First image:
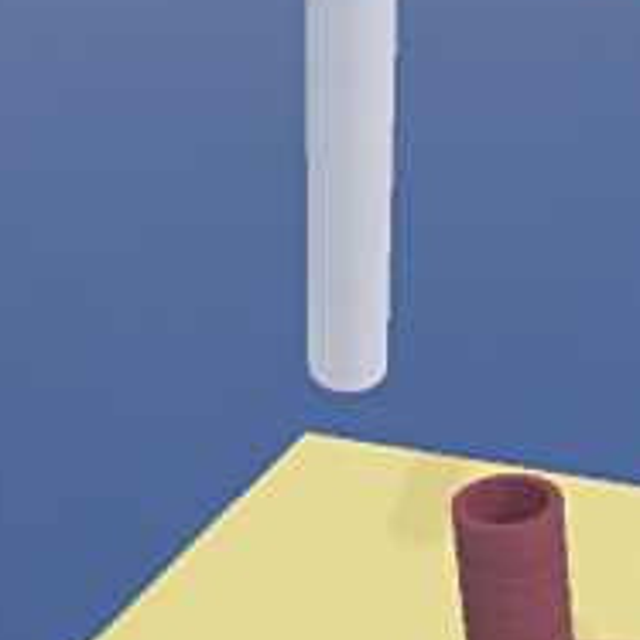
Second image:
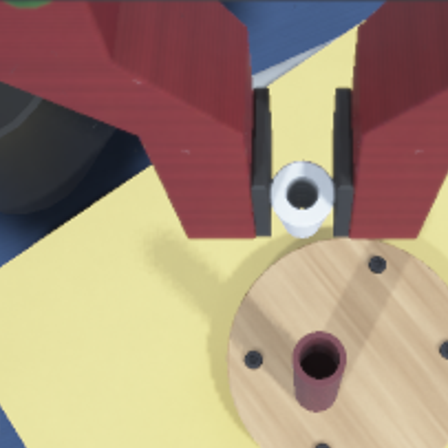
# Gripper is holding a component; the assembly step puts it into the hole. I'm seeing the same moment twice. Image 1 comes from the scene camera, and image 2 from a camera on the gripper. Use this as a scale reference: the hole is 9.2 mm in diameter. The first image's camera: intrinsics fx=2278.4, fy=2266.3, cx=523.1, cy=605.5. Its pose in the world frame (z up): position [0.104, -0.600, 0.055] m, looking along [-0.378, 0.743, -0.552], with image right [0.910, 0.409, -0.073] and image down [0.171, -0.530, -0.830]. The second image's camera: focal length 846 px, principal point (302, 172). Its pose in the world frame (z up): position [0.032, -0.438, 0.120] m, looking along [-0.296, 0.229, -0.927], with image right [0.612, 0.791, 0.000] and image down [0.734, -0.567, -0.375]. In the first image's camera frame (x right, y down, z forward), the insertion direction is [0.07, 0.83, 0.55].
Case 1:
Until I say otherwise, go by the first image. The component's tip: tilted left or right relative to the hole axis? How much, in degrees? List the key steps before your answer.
Tip at (347, 365)
30 mm back along its center line: (349, 154)
If it were straight, that would be at (315, 119)
The difference has a component of 31.4 px right
At about 9.41 px/mm, that's 31.4 / 9.41 = 3.3 mm
Its back end leans asin(3.3 / 30) = 6° that way, so its tip points left
=> left, 6°
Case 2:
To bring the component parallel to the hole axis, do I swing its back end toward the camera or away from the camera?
away
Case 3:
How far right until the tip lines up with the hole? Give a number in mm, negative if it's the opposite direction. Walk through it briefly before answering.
Tip at (347, 365), hole at (507, 501)
Gap along the axis ≈ 4.2 mm
Pushed straight in, it lands at (351, 397)
Its miss has a component of 142.4 px left
Scale that way ≈ 9.0 px/mm
Offset = 142.4 / 9.0 = 15.8 mm
=> 15.8
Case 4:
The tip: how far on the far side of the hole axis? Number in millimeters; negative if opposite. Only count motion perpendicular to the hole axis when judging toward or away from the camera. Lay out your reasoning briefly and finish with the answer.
Tip at (347, 365), hole at (507, 501)
Gap along the axis ≈ 4.2 mm
Pushed straight in, it lands at (351, 397)
Its miss has a component of 120.2 px away from the camera
Scale that way ≈ 4.39 px/mm
Offset = 120.2 / 4.39 = 27.4 mm
=> 27.4
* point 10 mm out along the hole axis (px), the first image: (499, 419)
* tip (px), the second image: (302, 218)
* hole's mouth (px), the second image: (319, 358)
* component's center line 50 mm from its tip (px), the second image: (302, 206)
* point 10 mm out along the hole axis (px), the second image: (320, 350)
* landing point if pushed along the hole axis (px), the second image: (302, 224)
